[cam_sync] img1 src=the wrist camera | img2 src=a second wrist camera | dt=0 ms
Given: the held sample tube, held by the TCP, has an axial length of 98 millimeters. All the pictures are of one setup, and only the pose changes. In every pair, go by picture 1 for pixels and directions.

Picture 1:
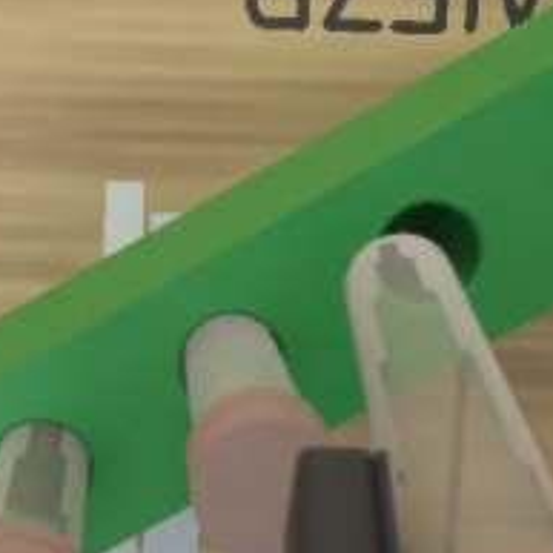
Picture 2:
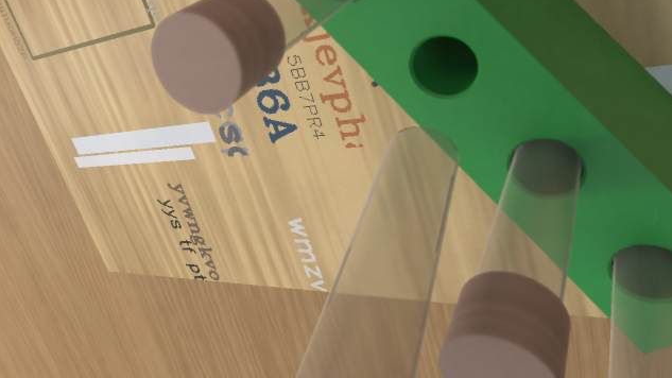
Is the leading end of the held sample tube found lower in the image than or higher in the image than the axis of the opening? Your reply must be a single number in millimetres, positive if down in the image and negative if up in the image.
-0.2
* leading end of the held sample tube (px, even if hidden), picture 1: [399, 285]
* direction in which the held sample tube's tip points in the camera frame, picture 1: [0.04, -0.35, 0.94]

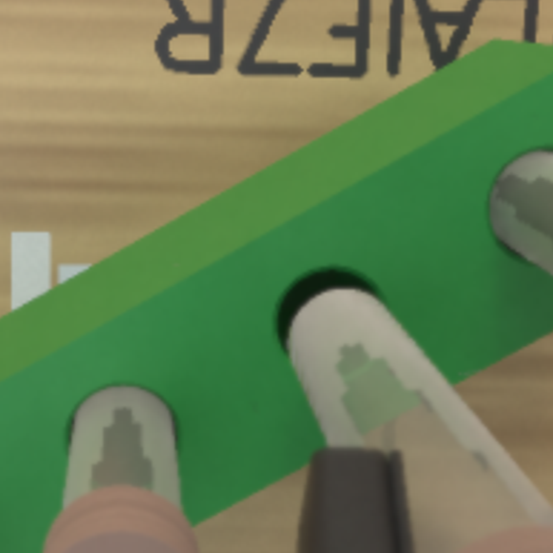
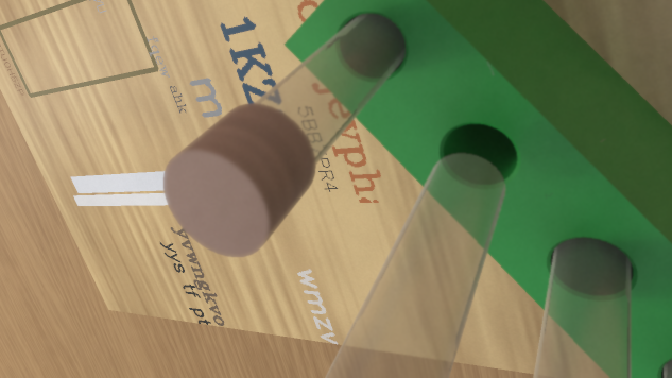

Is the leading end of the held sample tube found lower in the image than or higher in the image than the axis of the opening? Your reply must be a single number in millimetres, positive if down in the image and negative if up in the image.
0.0
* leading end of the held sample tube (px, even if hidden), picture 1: [341, 341]
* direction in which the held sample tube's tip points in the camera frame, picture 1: [-0.04, -0.26, 0.96]

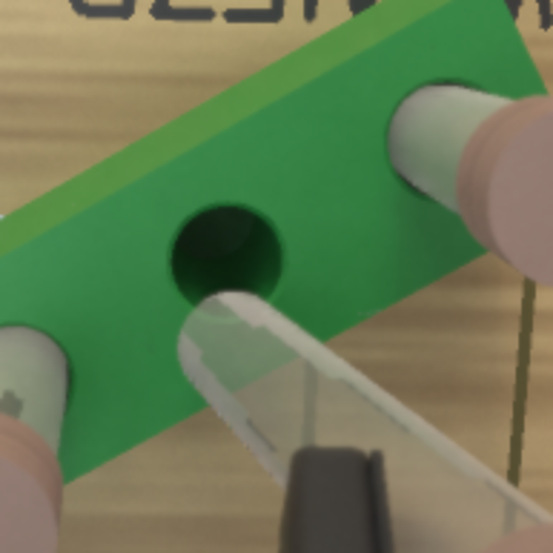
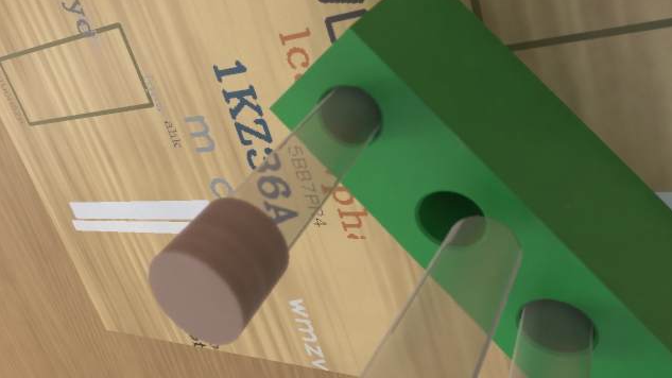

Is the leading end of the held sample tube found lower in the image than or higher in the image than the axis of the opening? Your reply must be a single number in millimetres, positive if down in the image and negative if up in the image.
7.8
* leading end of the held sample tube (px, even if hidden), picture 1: [230, 344]
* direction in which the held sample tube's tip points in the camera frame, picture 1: [-0.20, -0.26, 0.95]

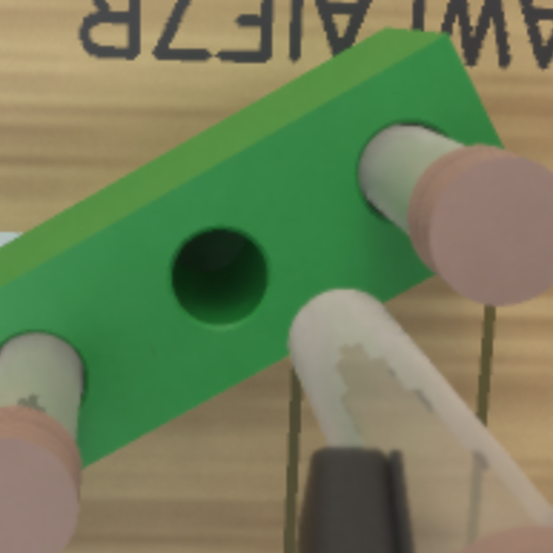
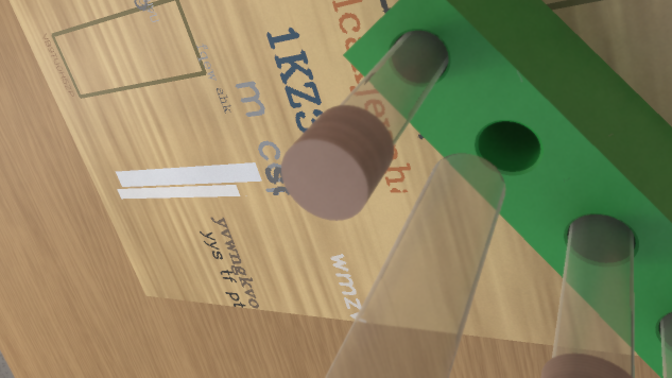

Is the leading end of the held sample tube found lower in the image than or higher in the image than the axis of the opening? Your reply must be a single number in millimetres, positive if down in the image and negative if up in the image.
1.2
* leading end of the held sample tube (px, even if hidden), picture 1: [341, 341]
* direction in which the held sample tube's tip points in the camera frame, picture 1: [-0.04, -0.26, 0.96]

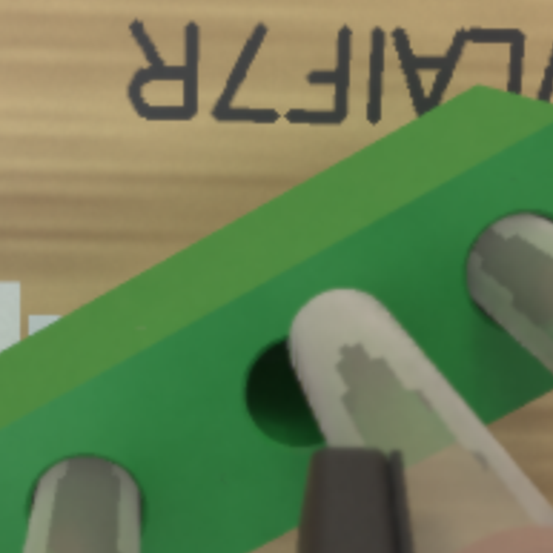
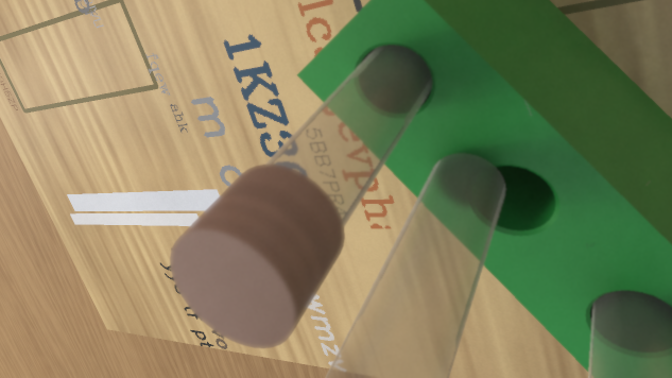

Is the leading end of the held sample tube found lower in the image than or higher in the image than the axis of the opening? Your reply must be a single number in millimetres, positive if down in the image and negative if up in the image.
-6.1
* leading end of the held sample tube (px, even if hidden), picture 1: [341, 341]
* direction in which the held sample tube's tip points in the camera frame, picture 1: [-0.04, -0.26, 0.96]
